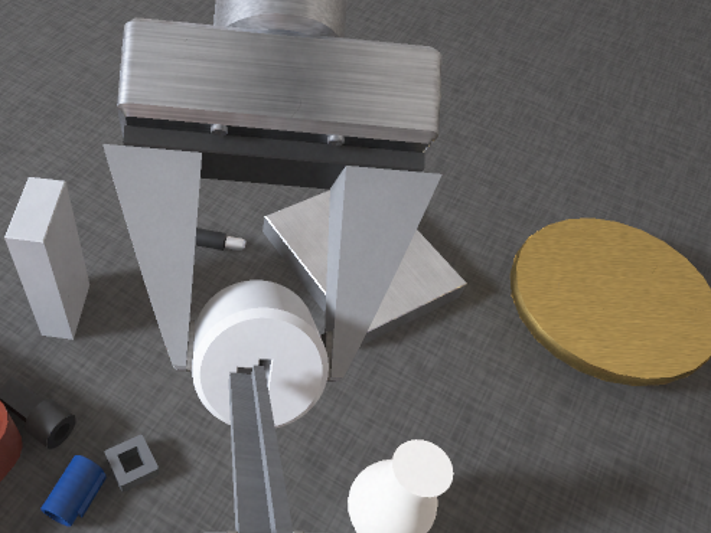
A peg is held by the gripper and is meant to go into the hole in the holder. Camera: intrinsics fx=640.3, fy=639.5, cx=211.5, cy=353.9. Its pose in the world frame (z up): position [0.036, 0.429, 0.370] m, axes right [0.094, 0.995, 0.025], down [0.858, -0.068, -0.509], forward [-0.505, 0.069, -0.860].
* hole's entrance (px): (253, 373)
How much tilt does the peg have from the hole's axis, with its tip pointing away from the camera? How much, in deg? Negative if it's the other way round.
1
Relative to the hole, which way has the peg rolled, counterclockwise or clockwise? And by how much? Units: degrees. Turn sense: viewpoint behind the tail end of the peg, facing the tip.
clockwise, 3 degrees
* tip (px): (245, 378)
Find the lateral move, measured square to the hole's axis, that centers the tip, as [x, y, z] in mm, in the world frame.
[1.2, 2.7, -1.3]
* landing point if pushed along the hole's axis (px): (244, 368)
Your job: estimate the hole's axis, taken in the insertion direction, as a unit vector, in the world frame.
[-0.81, 0.08, -0.58]
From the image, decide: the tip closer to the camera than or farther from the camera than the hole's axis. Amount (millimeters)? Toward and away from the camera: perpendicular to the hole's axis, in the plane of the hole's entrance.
closer, 2.1 mm
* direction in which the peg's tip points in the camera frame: [0.00, -0.40, 0.92]
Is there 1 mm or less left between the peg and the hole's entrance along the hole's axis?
no
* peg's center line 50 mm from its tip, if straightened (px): (259, 487)
